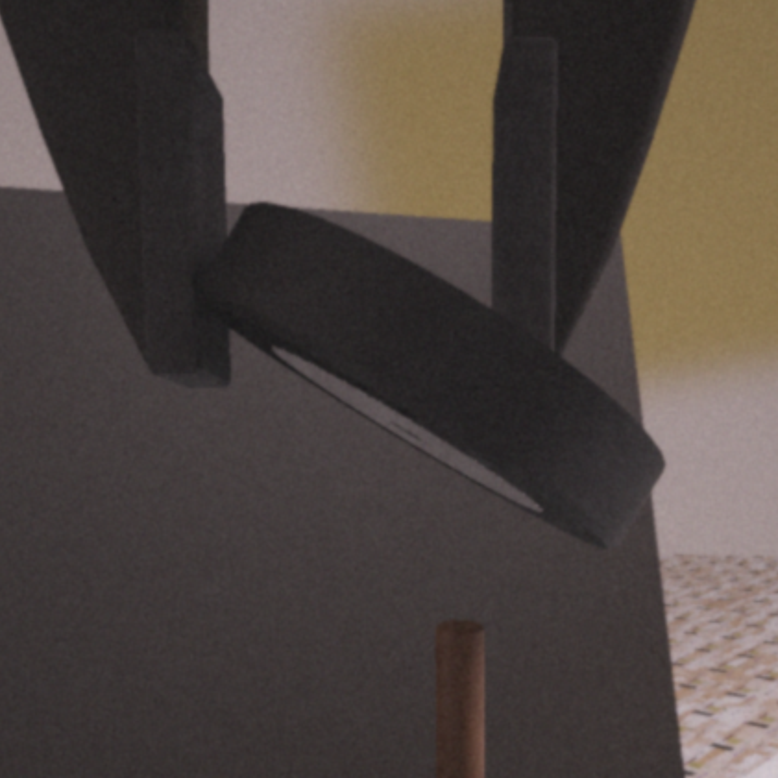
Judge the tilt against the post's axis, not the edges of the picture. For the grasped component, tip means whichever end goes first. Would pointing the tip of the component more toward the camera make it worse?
Yes

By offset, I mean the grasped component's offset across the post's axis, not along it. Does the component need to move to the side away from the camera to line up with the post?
No

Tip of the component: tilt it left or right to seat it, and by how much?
Right by 31°

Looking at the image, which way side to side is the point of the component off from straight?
Left

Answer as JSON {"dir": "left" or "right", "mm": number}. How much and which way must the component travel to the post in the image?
{"dir": "right", "mm": 5}

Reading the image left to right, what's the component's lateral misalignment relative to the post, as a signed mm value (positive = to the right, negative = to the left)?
-5 mm

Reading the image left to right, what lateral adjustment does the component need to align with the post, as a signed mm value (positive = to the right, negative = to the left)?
+5 mm
